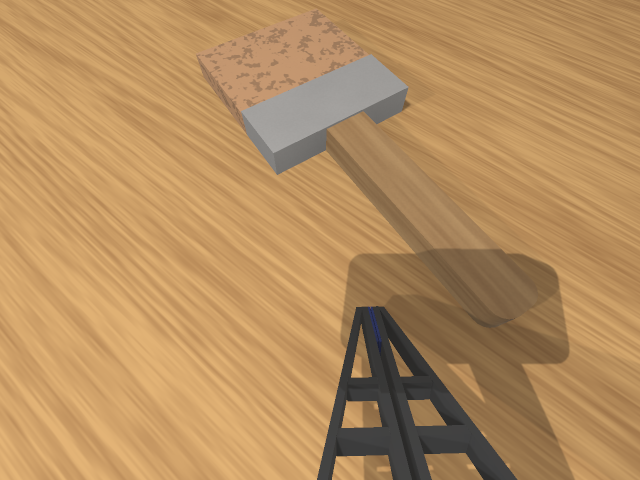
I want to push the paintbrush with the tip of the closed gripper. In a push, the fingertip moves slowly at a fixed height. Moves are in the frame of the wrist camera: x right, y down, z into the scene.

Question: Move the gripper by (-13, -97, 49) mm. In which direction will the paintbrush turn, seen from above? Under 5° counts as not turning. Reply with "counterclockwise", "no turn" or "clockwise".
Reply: no turn

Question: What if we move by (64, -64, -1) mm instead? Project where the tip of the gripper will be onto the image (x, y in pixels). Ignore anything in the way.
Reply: (584, 99)

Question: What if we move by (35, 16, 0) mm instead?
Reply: (485, 366)

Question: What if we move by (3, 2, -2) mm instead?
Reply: (380, 322)
